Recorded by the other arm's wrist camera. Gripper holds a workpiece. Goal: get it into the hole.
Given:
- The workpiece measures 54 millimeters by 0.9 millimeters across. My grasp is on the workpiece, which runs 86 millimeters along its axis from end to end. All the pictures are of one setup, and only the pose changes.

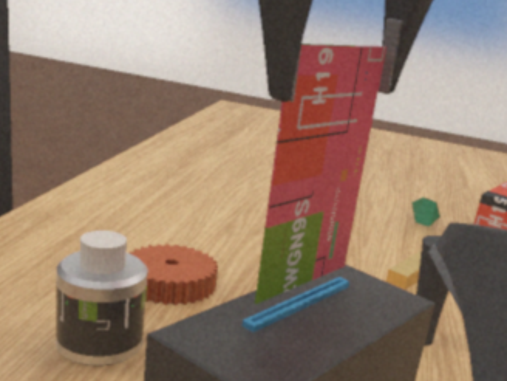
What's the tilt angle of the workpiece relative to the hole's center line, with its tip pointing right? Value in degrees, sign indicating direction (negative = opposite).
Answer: 0.0

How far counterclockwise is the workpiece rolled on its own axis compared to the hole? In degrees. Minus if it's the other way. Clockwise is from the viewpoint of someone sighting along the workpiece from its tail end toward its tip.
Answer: 0.0

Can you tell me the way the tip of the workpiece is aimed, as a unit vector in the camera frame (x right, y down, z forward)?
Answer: [-0.15, 0.91, 0.38]

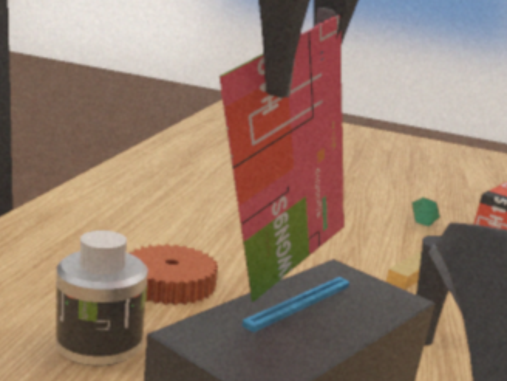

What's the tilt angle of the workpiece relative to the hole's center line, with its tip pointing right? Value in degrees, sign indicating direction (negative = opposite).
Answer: +10.1

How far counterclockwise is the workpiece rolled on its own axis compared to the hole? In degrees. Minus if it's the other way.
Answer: -1.1

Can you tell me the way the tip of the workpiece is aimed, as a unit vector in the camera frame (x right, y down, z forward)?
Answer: [0.04, 0.77, 0.64]

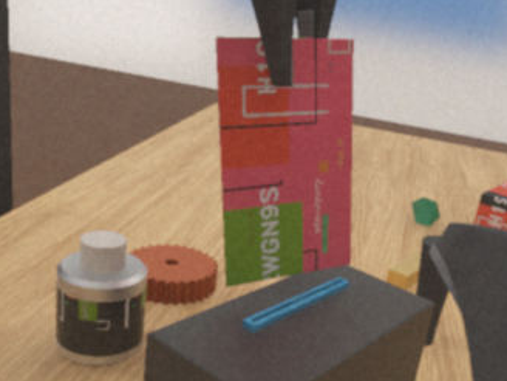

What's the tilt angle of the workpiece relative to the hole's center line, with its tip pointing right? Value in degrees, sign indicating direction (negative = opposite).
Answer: +9.2

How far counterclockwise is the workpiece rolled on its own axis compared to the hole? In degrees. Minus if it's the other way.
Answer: -22.4

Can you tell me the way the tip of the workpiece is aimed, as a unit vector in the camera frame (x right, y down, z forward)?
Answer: [0.00, 0.96, 0.28]

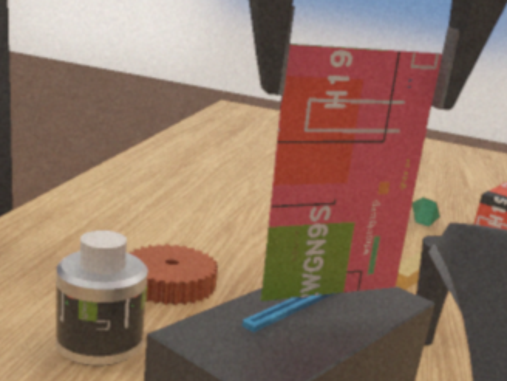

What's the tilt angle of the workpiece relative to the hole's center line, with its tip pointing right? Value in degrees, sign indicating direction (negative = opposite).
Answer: +1.6

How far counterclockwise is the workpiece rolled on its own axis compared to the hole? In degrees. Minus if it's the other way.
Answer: -28.6

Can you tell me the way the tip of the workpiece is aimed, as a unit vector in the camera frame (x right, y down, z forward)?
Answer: [-0.12, 0.90, 0.42]

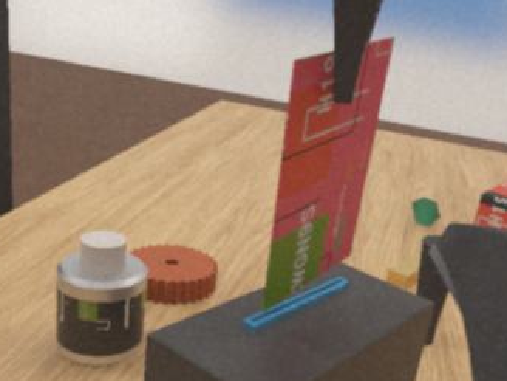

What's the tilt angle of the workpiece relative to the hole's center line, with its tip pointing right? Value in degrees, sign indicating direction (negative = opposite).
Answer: +0.1

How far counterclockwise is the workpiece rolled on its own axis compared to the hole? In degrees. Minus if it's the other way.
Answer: +2.2

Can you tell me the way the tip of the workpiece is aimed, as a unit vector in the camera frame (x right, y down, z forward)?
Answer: [-0.14, 0.84, 0.52]

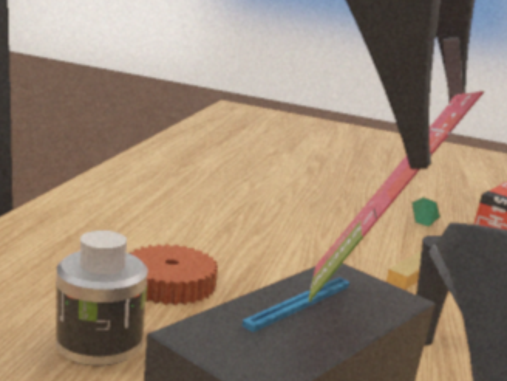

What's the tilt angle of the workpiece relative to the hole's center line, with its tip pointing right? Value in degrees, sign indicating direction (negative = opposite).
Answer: -29.1

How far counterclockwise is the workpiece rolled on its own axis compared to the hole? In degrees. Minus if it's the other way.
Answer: +29.5

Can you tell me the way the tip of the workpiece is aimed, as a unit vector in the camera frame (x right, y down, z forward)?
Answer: [-0.62, 0.76, 0.19]

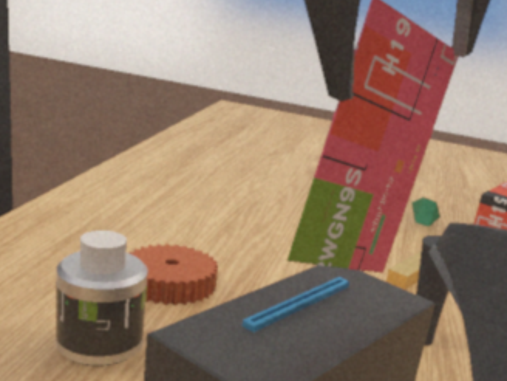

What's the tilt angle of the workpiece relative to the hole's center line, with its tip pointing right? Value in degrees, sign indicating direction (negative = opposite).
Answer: -8.4

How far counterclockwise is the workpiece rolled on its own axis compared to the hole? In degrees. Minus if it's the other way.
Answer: -9.0

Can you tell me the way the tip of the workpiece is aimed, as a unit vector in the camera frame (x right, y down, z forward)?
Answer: [-0.31, 0.94, 0.15]

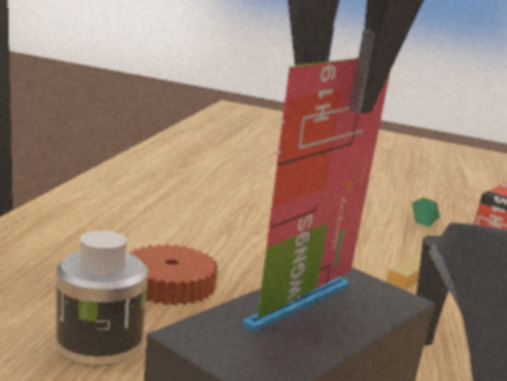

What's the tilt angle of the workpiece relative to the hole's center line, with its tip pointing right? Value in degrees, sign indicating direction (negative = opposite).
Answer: +0.2

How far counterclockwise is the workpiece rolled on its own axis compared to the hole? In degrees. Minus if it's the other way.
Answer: -1.3

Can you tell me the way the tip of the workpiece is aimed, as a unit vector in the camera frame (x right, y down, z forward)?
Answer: [-0.15, 0.87, 0.47]
